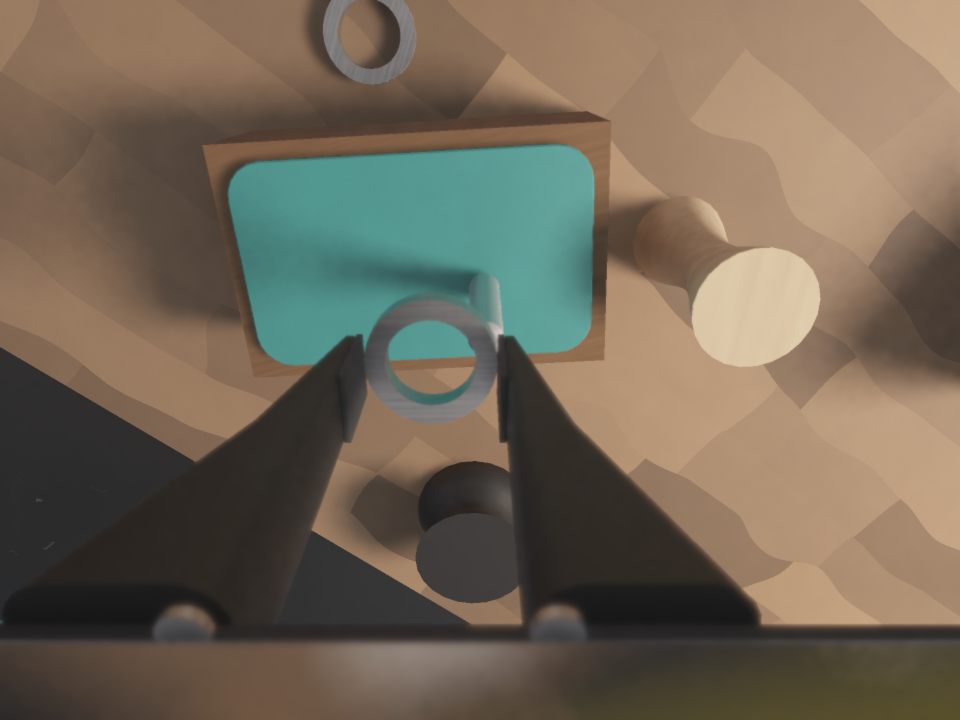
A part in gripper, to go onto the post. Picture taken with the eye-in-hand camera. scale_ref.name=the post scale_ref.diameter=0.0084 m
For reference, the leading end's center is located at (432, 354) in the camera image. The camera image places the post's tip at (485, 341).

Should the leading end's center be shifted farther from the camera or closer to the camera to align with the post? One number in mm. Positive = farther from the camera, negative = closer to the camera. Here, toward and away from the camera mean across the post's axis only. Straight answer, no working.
0.6

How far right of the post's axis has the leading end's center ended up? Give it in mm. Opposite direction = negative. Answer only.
-11.6

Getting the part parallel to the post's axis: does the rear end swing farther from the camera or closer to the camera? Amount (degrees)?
2 deg farther
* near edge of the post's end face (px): (486, 330)
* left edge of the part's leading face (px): (368, 349)
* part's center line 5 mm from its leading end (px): (430, 362)
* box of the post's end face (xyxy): [474, 330, 497, 351]
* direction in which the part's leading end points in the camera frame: [0.00, -0.38, 0.92]

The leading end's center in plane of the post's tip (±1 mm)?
no
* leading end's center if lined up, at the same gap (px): (486, 359)
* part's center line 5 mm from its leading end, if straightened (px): (431, 363)
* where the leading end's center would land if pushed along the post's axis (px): (435, 335)
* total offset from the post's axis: 11.6 mm
